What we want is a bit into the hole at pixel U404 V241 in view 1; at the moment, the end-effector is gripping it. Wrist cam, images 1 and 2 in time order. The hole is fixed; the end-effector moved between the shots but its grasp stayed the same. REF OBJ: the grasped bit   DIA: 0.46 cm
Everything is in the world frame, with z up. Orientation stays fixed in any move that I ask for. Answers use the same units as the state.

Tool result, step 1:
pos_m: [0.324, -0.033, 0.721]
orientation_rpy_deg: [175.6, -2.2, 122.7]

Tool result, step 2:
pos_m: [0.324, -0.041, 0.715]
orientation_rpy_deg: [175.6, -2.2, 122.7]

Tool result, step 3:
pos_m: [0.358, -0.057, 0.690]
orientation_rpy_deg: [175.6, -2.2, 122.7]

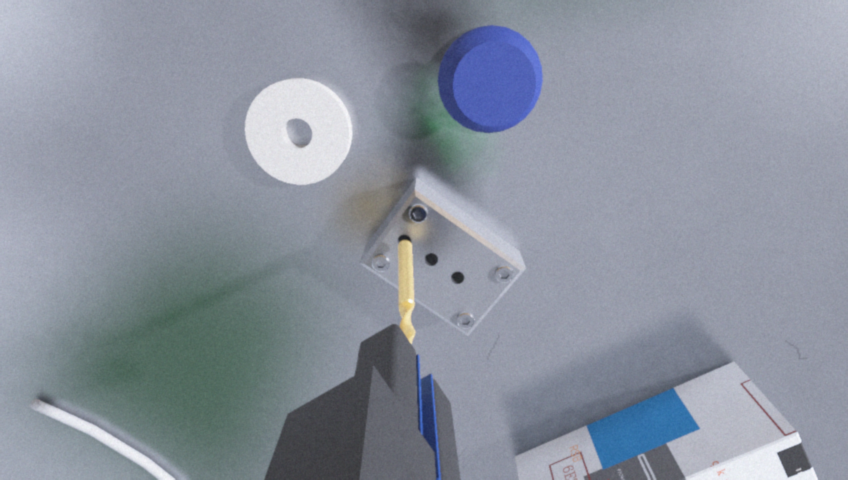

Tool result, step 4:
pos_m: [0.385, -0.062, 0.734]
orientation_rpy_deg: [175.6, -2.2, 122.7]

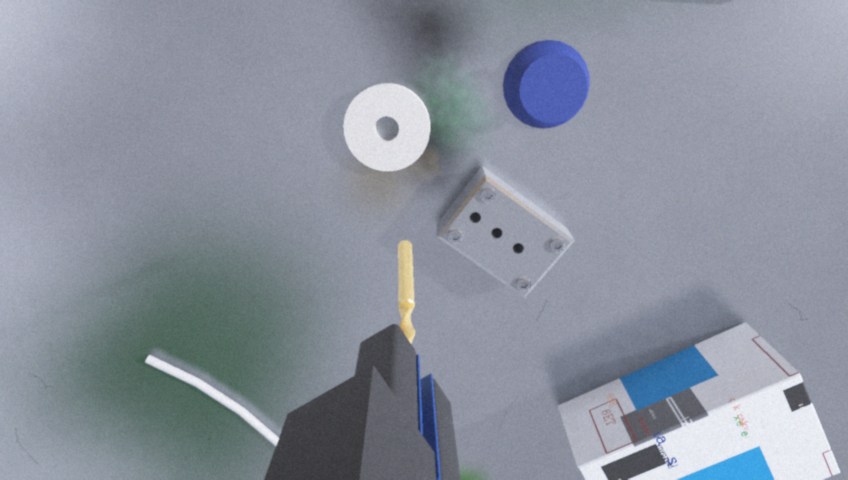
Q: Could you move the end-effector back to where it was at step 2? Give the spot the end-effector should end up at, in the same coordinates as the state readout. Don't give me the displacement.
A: [0.324, -0.041, 0.715]
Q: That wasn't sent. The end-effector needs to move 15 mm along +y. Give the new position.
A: [0.385, -0.047, 0.734]
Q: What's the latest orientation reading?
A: [175.6, -2.2, 122.7]
